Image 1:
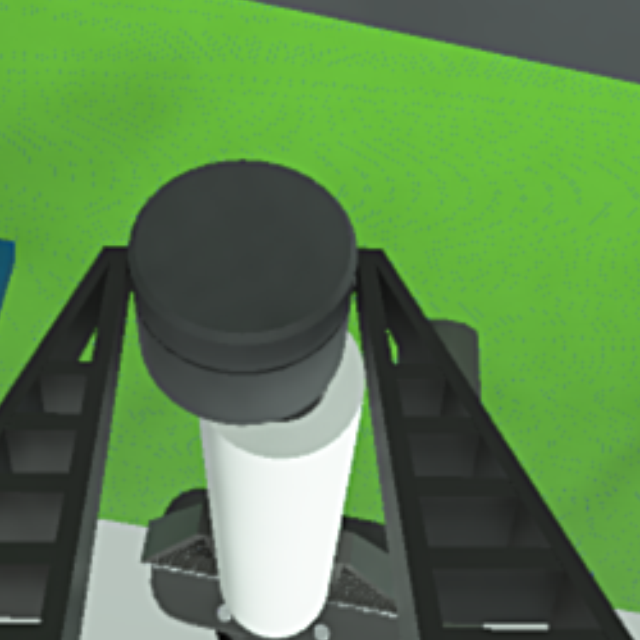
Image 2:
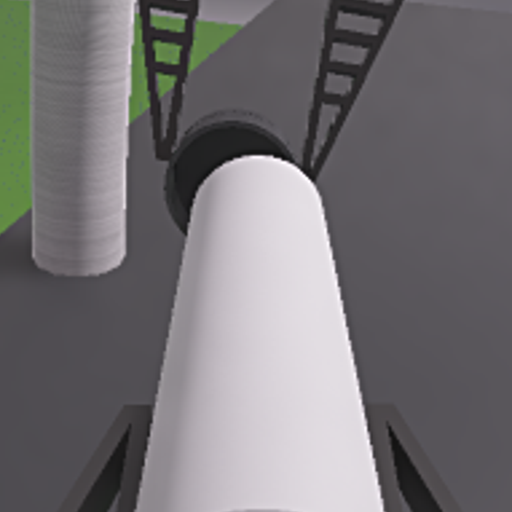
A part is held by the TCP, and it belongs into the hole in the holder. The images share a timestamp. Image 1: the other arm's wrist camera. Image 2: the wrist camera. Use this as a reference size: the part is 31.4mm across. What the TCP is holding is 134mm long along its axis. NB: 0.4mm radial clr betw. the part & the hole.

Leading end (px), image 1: (279, 373)
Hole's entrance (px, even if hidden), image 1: (242, 327)
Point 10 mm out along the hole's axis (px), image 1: (242, 359)
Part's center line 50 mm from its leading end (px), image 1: (276, 471)
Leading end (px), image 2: (257, 218)
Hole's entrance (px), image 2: (232, 188)
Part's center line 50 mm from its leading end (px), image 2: (258, 307)
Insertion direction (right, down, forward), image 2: [-0.02, -0.24, 0.97]
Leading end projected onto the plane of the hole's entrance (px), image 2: (257, 201)
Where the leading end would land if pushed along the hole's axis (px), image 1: (282, 316)
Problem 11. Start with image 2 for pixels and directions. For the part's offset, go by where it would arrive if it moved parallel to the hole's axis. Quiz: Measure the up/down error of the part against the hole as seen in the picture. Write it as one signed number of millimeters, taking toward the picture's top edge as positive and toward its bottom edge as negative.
-3.4 mm
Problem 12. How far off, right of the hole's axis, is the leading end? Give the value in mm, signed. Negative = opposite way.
6.4
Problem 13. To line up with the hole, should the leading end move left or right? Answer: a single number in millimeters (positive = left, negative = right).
6.4
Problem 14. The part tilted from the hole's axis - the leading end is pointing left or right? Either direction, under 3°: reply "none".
none
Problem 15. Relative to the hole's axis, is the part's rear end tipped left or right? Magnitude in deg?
Right, 0.2°
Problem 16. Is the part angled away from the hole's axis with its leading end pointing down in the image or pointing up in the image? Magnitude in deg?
Up, 5.4°
